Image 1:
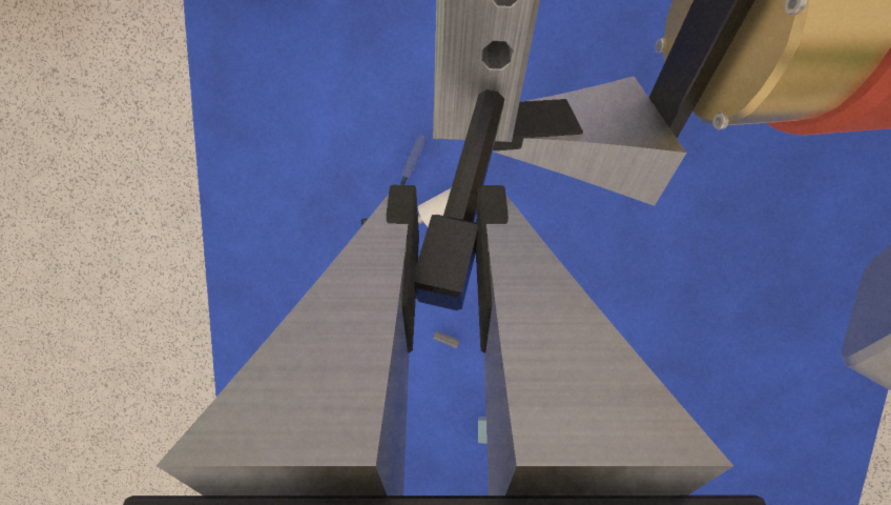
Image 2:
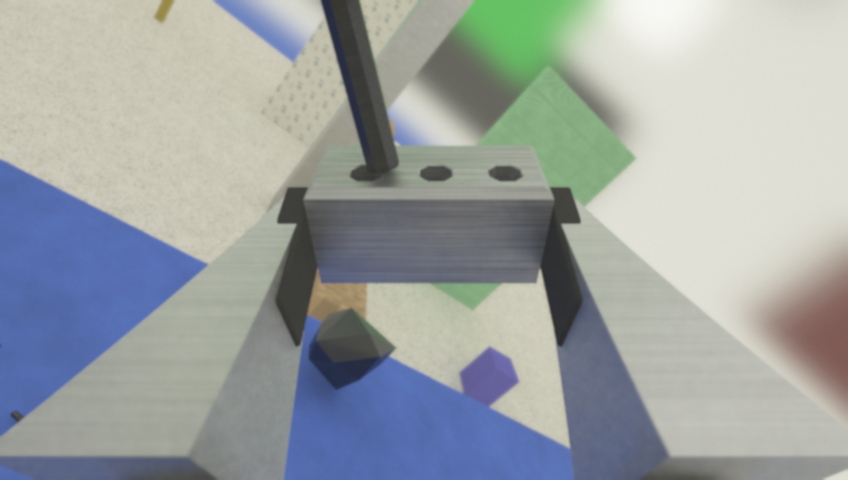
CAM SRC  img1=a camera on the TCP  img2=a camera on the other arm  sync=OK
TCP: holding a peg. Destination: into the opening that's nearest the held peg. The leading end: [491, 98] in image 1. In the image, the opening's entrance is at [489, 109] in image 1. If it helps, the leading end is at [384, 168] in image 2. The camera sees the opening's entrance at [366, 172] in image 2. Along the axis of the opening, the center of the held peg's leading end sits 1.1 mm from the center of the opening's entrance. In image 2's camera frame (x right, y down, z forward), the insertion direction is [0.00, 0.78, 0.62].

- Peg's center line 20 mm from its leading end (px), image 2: [360, 77]

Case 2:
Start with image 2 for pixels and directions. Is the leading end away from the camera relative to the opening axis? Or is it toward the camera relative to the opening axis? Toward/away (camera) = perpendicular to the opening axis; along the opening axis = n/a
Toward

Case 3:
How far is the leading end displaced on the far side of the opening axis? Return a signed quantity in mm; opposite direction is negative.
-0.6
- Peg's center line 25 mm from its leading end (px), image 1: [471, 172]
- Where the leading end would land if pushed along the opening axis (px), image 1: [491, 96]
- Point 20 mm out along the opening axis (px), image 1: [493, 157]
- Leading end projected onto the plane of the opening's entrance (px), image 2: [384, 172]
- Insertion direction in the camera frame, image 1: [0.00, -0.80, 0.60]

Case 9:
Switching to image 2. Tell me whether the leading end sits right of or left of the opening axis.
Right

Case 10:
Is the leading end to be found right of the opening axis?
Yes

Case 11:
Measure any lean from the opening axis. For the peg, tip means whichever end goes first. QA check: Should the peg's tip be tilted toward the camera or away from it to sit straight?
The tip should be tilted 15° away from the camera.

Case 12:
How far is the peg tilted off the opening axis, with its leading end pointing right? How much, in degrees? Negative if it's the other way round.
10

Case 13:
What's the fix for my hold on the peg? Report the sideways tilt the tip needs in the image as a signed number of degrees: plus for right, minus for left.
-10°

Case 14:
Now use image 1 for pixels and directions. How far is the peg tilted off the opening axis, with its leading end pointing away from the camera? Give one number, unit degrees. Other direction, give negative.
-9

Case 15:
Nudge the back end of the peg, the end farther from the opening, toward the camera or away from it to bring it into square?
Toward the camera

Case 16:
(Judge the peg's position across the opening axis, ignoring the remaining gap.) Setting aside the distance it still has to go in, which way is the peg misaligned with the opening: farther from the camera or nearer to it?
Nearer

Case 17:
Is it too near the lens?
Yes

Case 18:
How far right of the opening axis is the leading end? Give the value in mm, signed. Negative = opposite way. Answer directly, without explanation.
0.9
